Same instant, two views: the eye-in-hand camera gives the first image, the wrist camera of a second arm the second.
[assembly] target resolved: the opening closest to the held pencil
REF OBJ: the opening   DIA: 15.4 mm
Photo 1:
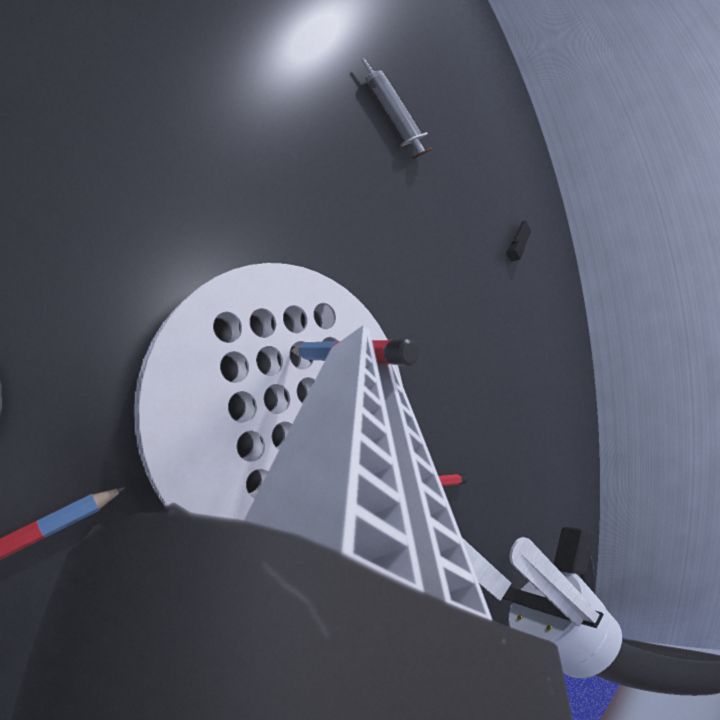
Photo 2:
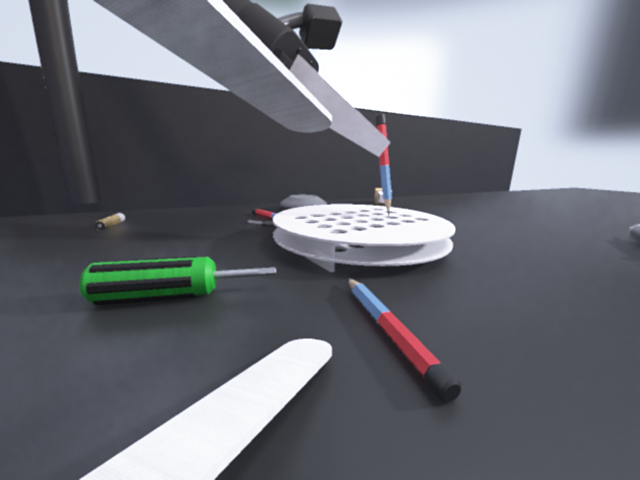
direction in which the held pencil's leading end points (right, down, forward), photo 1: [-0.56, -0.03, 0.83]
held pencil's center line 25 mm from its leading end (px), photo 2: (386, 190)
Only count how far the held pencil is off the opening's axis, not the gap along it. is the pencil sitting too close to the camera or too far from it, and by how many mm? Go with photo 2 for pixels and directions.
too far from the camera, 6 mm
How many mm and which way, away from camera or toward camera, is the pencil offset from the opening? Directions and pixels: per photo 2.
6 mm away from the camera.
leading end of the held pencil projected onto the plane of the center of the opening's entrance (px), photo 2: (388, 215)
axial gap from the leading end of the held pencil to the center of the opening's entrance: 0 mm
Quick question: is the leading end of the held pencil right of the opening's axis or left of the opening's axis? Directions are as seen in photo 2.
left
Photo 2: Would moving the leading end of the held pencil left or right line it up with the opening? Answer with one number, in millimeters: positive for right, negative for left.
2
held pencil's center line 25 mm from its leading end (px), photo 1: (313, 351)
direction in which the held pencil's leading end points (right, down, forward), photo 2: [0.14, 0.96, 0.23]
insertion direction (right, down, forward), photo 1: [-0.63, 0.11, 0.77]
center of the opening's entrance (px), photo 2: (391, 217)
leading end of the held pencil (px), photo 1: (291, 350)
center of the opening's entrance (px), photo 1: (302, 355)
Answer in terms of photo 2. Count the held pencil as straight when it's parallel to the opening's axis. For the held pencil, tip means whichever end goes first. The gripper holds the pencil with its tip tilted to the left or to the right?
The tip is tilted to the right.
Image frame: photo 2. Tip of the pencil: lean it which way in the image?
Left
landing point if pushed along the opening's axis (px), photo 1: (291, 350)
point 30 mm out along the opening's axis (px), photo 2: (393, 185)
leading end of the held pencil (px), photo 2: (388, 215)
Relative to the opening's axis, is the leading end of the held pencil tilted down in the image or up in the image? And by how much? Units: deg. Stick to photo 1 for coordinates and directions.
6.3° up
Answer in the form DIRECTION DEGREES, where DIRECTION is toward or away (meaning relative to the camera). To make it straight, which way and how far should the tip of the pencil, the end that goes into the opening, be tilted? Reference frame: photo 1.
toward 7.4
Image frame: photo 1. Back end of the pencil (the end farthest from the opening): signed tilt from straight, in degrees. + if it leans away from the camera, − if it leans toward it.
-7.4°
